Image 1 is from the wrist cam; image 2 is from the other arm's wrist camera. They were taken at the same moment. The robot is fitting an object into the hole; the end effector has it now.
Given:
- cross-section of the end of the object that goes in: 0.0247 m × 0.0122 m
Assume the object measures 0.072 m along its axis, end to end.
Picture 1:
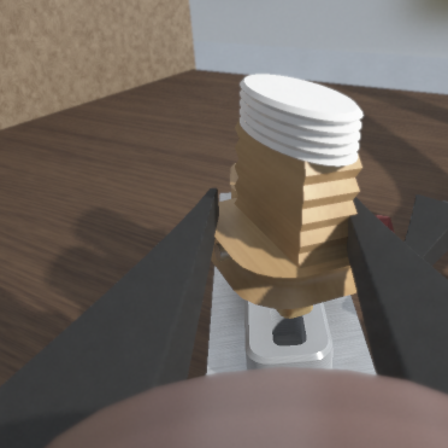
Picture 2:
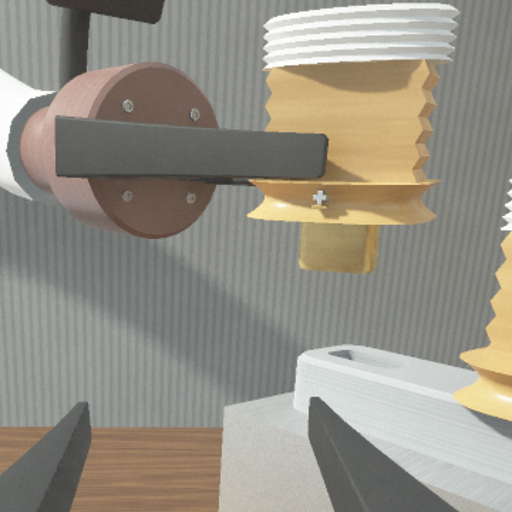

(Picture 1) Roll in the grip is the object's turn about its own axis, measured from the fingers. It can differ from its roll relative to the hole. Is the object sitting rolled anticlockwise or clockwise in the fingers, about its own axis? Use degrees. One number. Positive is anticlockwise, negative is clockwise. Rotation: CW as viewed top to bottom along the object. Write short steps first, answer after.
Across its bottom, its midline runs from [268, 301] to [298, 293]
Square in the fingers, that would run from [267, 296] to [300, 297]
So it's rolled about 27° anticlockwise
Answer: +27
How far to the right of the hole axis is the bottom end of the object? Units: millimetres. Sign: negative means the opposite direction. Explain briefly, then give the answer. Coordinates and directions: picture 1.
Bottom at [283, 297], hole at [287, 323]
Gap along the axis ≈ 26.5 mm
Pushed straight in, it lands at [285, 355]
Its miss has a component of 3.2 px to the left
Scale that way ≈ 2.56 px/mm
Offset = 3.2 / 2.56 = 1.2 mm
Answer: -1.2
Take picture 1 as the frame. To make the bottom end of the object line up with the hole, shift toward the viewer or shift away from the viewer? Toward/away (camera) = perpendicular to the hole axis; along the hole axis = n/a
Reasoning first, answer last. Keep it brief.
Picture 1: bottom at [283, 297], hole at [287, 323]
Picture 2: bottom at [337, 268], hole at [367, 358]
Let g be the gap along the axis, d the offset away from picture 1's camera, and s the offset to the right in picture 1
s ≈ -1.2 mm
In picture 1 it looks 9.1 mm out along the axis: 0.77 g + 0.64 d = 9.1
In picture 2 it looks 28.4 mm out along the axis: 0.98 g - 0.13 d - 0.16 s = 28.4
Solving: g = 26.4 mm, d = -17.6 mm
Answer: Away
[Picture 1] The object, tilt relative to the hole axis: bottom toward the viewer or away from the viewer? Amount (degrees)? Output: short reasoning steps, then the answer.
Bottom at [283, 297]
50 mm back along its center line: [291, 163]
If it were straight, that would be at [279, 165]
The difference has a component of 2.0 px away from the viewer
At about 1.22 px/mm, that's 2.0 / 1.22 = 1.6 mm
Its top leans asin(1.6 / 50) = 2° that way, so its bottom points toward the viewer
Answer: Toward, 2 degrees
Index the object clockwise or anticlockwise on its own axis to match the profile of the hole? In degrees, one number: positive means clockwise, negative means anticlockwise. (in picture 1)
+23
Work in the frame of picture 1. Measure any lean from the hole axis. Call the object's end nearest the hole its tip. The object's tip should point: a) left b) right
b
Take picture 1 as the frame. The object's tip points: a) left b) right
a
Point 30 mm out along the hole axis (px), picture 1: [285, 261]
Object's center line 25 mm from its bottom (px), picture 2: [343, 188]
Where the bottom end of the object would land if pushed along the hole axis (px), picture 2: [329, 347]
